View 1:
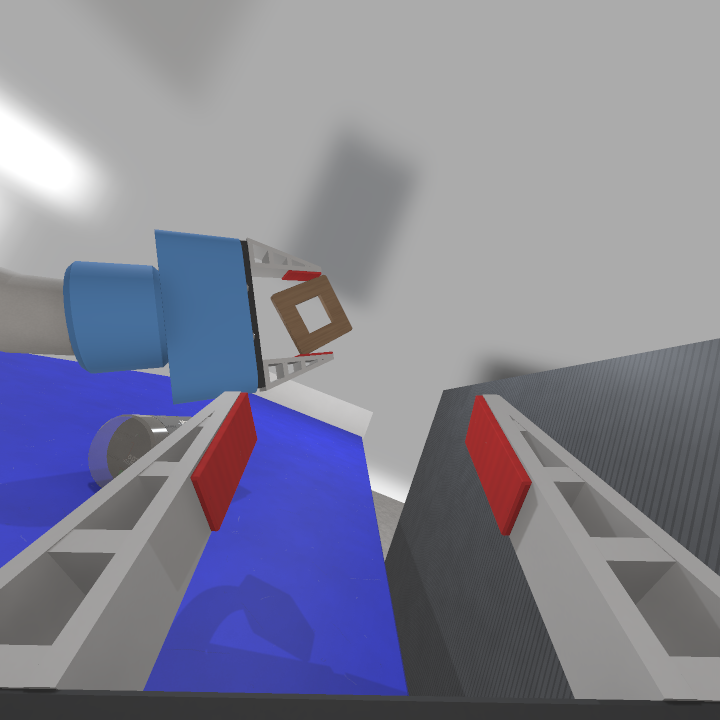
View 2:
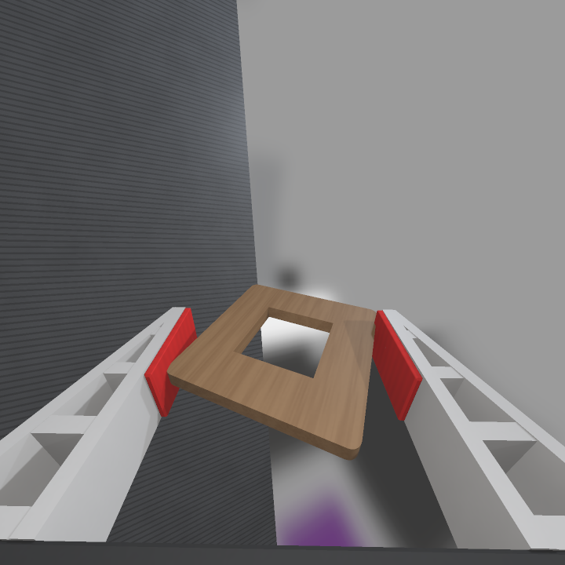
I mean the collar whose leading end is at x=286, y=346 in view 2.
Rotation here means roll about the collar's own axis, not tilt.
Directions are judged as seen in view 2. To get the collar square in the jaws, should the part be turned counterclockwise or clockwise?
Counterclockwise
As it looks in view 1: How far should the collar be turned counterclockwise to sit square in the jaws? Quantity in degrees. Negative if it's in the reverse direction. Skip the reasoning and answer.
-22
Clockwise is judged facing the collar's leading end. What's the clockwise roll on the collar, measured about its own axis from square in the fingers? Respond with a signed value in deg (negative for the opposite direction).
-22
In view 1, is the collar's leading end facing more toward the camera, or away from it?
Toward
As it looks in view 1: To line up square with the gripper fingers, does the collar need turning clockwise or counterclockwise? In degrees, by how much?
Clockwise, 22°
